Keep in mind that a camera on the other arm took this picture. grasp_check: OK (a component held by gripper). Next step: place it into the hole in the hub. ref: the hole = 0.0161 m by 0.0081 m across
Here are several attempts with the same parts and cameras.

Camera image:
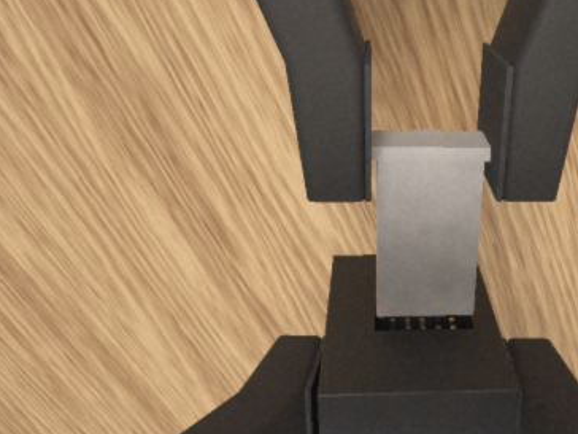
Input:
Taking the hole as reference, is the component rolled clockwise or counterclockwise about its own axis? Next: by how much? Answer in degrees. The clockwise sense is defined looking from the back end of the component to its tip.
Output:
0°
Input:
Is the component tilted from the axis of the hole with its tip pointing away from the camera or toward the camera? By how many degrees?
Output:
0°
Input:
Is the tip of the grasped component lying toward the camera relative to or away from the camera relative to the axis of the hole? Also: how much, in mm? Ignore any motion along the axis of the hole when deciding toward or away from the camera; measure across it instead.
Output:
0.0 mm
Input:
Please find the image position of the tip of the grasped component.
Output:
(423, 304)

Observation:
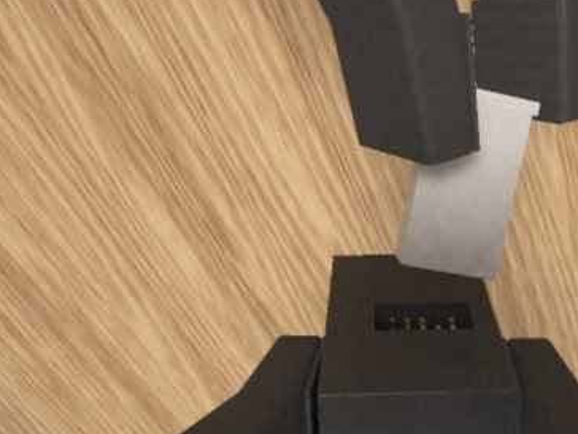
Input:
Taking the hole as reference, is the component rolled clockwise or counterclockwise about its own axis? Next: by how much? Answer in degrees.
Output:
counterclockwise, 3°
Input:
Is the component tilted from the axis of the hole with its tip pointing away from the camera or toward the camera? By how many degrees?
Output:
toward, 18°
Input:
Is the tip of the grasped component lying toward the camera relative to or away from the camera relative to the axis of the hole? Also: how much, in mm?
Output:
away, 0.4 mm
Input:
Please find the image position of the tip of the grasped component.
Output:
(443, 267)

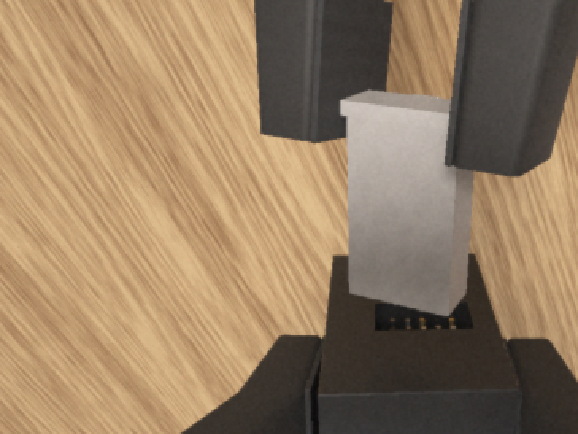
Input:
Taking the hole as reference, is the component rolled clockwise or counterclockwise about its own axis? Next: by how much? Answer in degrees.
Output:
clockwise, 27°
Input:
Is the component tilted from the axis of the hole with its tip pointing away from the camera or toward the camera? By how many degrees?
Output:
toward, 2°
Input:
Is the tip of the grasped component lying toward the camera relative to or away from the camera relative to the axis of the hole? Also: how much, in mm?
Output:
toward, 9.5 mm
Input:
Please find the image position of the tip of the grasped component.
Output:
(407, 294)

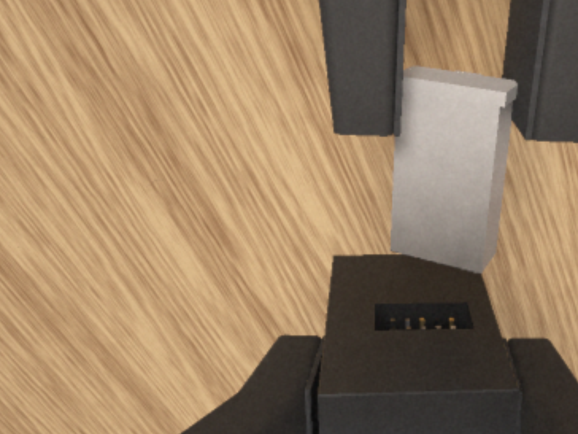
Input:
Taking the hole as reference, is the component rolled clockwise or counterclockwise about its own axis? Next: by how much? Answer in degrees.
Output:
clockwise, 27°
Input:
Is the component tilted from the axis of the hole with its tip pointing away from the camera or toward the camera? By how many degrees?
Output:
away, 1°
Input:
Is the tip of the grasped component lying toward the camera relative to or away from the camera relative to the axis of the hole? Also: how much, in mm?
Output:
away, 1.7 mm
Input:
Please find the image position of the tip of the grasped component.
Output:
(443, 253)
